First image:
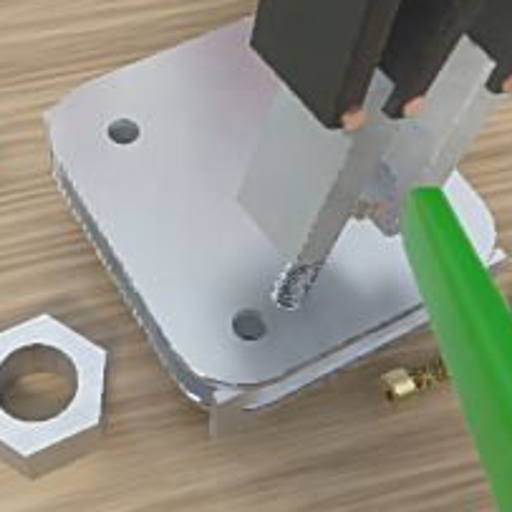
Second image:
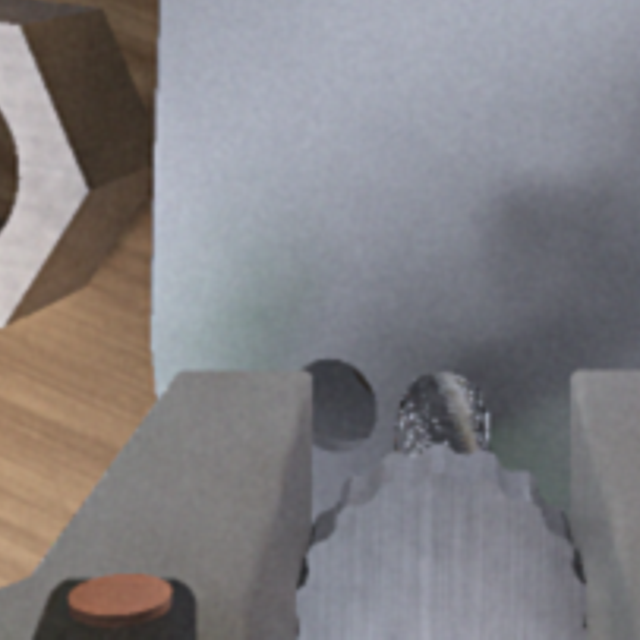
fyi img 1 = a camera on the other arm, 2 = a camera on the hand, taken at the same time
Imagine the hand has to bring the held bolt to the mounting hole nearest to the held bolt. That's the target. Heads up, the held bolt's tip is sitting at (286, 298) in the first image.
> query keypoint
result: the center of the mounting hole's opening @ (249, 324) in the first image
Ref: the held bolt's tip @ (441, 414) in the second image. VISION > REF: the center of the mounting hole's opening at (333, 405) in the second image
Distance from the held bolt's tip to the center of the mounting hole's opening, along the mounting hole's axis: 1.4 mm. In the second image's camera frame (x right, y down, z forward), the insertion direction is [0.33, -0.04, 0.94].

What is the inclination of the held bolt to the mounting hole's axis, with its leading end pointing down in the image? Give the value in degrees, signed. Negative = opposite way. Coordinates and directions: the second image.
2
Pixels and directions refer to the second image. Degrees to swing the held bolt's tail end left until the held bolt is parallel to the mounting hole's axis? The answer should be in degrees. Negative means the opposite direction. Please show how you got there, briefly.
Leading end at (441, 414)
30 mm back along its center line: (441, 543)
If it were straight, that would be at (302, 550)
The difference has a component of 131.5 px right
At about 13.1 px/mm, that's 131.5 / 13.1 = 10.0 mm
Its tail end leans asin(10.0 / 30) = 19° that way, so its leading end points left
Final answer: 19
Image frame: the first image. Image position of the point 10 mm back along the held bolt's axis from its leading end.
(300, 271)
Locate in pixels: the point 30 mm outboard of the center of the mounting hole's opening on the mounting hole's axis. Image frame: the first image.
(259, 260)
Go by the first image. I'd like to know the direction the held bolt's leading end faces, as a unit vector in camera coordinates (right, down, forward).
[-0.27, 0.71, 0.65]
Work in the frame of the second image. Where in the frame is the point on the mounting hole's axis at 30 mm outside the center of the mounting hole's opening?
(175, 535)
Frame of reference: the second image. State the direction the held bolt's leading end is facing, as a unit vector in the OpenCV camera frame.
[0.00, 0.00, 1.00]
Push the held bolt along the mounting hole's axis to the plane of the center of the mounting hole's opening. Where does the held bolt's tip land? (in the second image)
(446, 408)
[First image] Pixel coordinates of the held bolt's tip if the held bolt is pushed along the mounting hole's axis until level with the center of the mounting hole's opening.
(285, 300)
